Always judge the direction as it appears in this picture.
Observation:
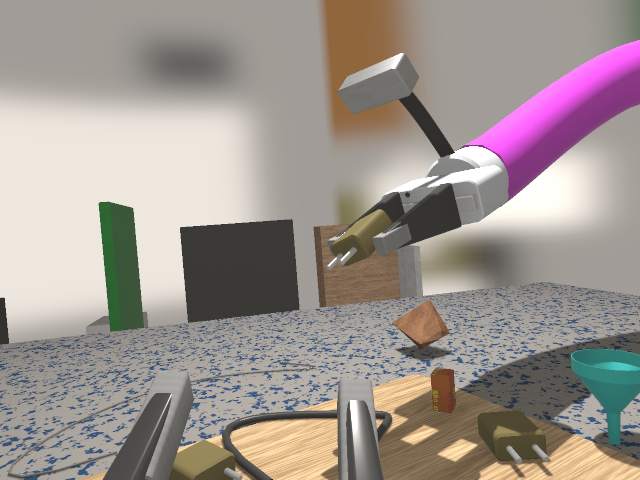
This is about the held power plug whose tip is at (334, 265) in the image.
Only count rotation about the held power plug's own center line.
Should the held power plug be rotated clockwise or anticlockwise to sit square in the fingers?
clockwise
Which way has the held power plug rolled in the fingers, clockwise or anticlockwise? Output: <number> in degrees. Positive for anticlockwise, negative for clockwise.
17
